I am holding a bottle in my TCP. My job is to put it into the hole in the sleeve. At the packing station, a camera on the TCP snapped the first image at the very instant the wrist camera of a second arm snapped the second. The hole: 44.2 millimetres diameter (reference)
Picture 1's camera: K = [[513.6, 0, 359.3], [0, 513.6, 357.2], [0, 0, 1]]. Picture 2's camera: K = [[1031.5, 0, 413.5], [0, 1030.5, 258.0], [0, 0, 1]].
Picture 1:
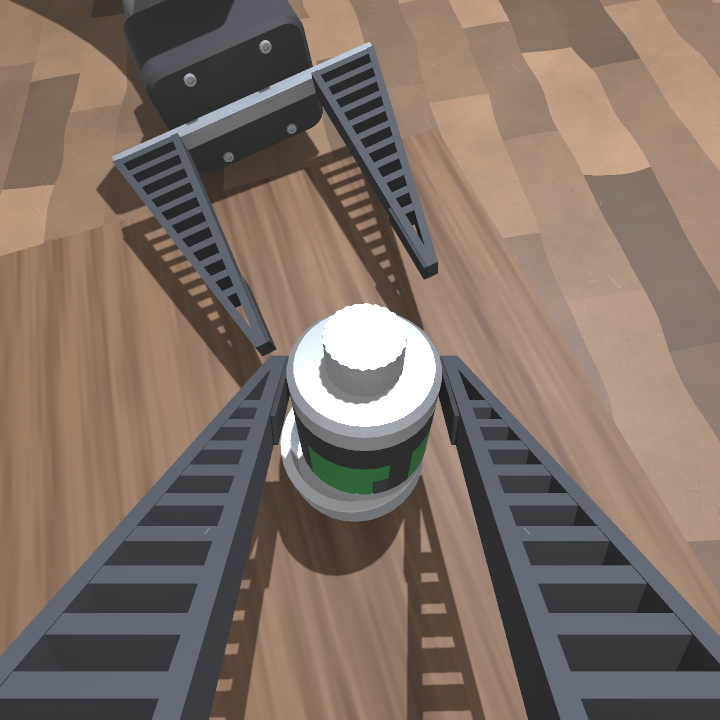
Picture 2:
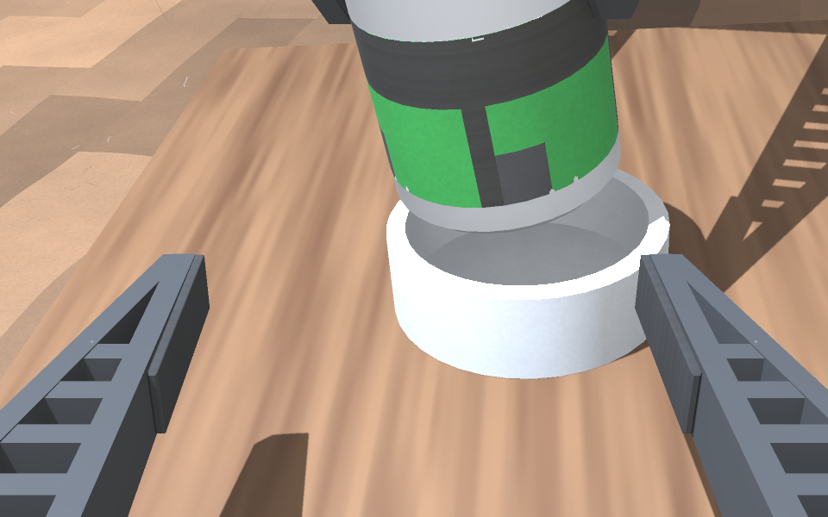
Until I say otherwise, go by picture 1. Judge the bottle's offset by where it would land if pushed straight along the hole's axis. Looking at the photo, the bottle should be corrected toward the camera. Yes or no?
No

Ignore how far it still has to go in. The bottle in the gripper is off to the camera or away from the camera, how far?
To the camera, 5.1 mm.

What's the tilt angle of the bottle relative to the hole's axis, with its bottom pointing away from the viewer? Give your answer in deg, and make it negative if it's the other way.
-6

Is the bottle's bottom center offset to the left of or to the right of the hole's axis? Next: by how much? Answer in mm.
Right, 3.4 mm

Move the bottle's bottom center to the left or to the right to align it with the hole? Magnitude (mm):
Left, 3.4 mm
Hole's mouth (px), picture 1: (352, 437)
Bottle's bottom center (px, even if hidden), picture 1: (363, 442)
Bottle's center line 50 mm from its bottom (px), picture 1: (364, 356)
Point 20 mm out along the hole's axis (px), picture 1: (346, 417)
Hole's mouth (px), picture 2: (525, 217)
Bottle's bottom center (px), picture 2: (508, 171)
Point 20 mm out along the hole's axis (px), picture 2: (521, 117)
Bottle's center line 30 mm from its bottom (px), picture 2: (479, 23)
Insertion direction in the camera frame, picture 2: [0.09, 0.84, 0.53]
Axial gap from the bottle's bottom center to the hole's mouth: 6.8 mm
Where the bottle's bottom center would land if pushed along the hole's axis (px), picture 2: (509, 203)
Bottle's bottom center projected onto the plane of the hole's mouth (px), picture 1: (364, 449)
